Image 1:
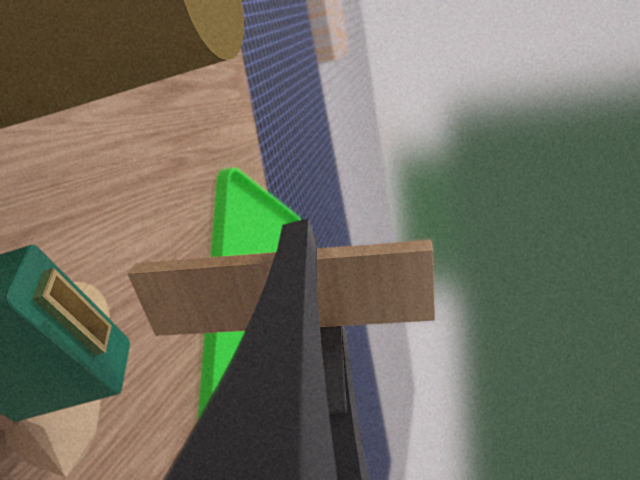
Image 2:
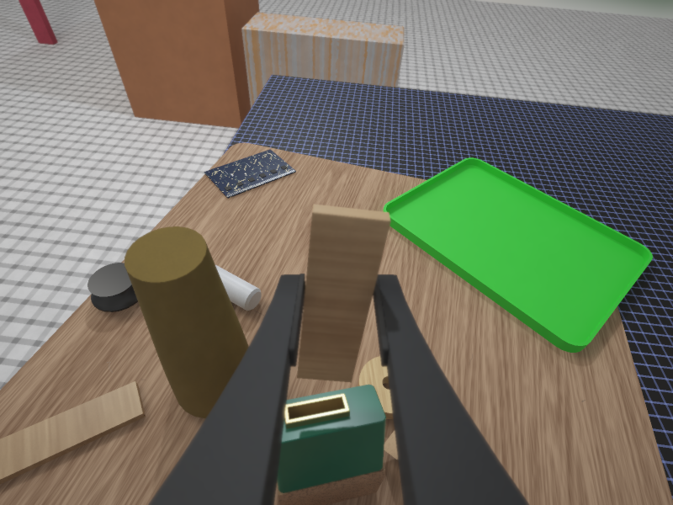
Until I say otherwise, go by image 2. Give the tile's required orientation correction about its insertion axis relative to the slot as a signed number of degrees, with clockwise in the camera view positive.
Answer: -13°
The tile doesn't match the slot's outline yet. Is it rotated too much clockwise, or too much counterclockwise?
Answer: It's rotated too much clockwise.
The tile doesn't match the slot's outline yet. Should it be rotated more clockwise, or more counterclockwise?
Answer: It should be rotated more counterclockwise.
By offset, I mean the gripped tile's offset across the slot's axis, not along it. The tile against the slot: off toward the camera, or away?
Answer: away
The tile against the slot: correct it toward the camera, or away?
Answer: toward the camera
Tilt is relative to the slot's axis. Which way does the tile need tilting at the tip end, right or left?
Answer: Right
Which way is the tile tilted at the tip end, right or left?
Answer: Left
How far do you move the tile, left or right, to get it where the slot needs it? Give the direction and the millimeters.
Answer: 4.5 mm left
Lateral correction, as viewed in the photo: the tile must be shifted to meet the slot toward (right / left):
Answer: Left
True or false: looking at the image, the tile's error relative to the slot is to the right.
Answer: True
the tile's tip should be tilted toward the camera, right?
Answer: yes
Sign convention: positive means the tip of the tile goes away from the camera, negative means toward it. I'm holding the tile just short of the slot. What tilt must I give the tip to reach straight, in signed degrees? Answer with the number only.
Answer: -10
